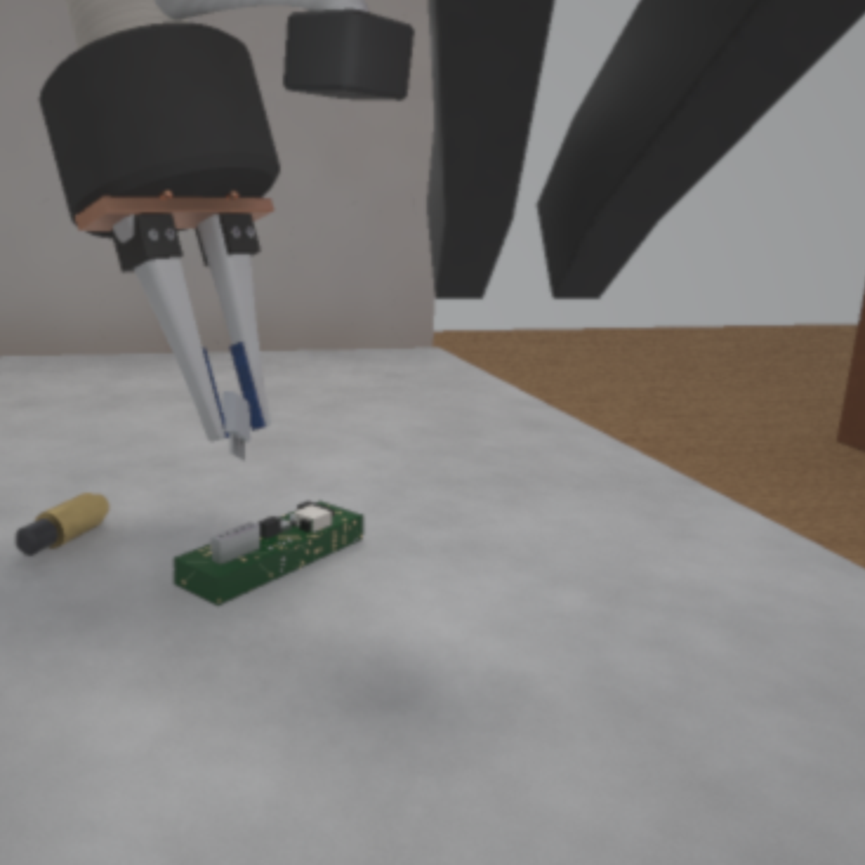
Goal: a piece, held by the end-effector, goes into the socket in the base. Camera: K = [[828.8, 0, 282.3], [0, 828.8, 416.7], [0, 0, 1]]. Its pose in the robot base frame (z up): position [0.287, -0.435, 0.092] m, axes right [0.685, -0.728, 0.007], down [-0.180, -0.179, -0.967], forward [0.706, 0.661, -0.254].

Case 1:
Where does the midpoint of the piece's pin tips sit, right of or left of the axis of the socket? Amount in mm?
0.8 mm right

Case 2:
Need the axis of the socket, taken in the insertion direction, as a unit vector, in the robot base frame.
[0.00, 0.00, -1.00]

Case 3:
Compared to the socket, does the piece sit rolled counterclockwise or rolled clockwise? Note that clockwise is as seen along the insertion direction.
Counterclockwise

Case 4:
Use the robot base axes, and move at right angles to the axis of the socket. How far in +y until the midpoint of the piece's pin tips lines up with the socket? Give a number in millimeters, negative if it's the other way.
-27.9

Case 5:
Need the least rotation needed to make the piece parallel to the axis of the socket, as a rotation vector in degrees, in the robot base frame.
[22, -20, 0]

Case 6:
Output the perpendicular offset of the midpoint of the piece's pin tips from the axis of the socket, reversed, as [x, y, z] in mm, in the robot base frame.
[-27.6, -27.9, 0.0]

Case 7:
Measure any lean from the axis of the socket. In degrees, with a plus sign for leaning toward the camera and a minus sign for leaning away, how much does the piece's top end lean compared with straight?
-30°

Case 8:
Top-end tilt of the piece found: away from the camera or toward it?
The top end is tilted 30° away from the camera.

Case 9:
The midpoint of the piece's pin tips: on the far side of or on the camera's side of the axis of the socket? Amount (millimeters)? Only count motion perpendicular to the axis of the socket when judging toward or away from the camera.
39.3 mm to the far side

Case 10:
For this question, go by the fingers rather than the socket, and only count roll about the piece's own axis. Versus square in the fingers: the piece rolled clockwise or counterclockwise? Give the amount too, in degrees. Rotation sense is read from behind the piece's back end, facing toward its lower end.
Can't tell exactly from this view: somewhere between 9° counterclockwise and 38° counterclockwise. A closer look or another angle would help.

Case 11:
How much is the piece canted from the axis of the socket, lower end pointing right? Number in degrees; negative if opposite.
0

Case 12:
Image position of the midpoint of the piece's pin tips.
(237, 457)

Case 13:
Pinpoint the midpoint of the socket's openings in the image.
(235, 530)

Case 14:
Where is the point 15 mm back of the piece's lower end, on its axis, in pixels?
(237, 419)

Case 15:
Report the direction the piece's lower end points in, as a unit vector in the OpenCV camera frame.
[0.03, 0.96, -0.26]

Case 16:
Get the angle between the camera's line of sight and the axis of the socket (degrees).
68

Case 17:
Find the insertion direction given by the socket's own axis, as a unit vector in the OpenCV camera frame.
[-0.01, 0.97, 0.25]

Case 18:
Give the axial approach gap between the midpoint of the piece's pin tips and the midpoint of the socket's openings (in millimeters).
14.2

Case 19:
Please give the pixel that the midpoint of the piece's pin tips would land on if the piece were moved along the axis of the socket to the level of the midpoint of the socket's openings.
(237, 491)

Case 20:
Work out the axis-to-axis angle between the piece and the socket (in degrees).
30
